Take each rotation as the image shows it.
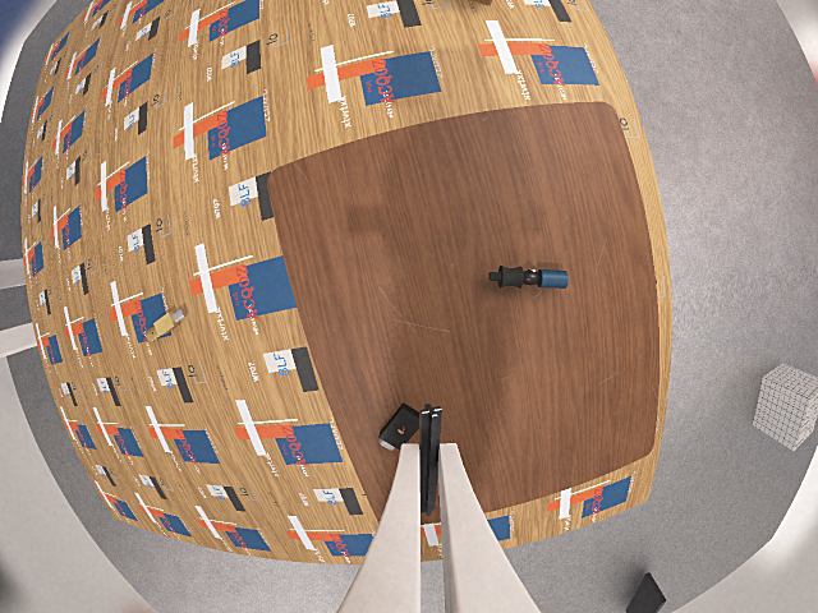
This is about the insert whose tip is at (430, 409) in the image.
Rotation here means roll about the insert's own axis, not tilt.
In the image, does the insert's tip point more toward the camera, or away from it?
Toward

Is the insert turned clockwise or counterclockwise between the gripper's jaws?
Counterclockwise

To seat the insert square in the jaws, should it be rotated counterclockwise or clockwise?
Clockwise
